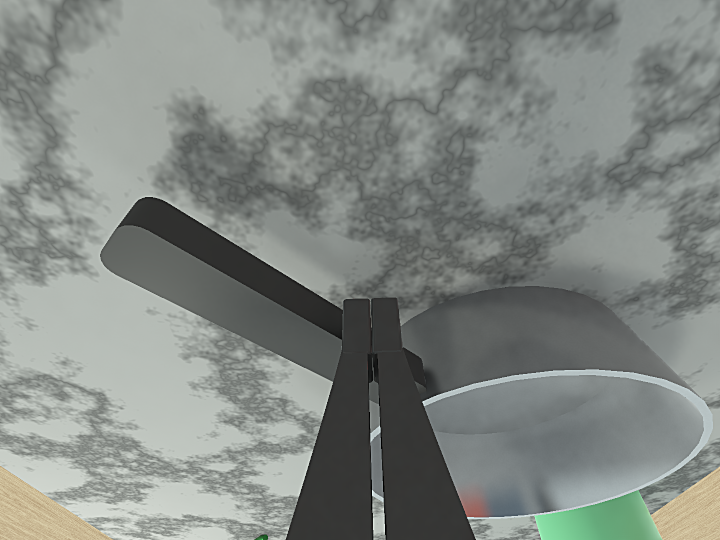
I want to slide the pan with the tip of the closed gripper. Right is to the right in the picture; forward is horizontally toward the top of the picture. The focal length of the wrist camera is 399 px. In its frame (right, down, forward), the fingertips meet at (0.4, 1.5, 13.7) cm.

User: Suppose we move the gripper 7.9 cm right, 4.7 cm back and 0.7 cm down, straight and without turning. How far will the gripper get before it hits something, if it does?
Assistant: About 4.2 cm
